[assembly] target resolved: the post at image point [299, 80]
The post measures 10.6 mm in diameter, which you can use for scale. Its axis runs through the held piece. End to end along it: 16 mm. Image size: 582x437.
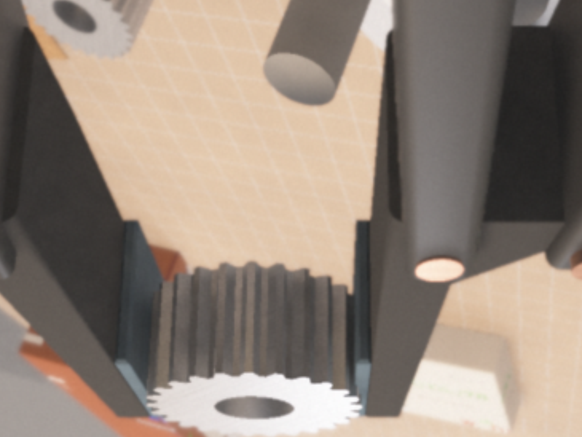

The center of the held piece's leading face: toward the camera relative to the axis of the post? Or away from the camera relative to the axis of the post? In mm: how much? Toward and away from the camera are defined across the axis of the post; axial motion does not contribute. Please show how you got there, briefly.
Leading end at [257, 307], post at [299, 80]
Gap along the axis ≈ 24.8 mm
Pushed straight on, it lands at [308, 172]
Its miss has a component of 79.9 px away from the camera
Scale that way ≈ 3.55 px/mm
Offset = 79.9 / 3.55 = 22.5 mm
Answer: away, 22.5 mm
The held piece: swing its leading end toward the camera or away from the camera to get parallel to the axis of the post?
toward
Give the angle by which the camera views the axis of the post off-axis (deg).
57 degrees
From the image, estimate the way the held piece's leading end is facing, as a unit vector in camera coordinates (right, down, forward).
[0.00, -0.96, 0.27]
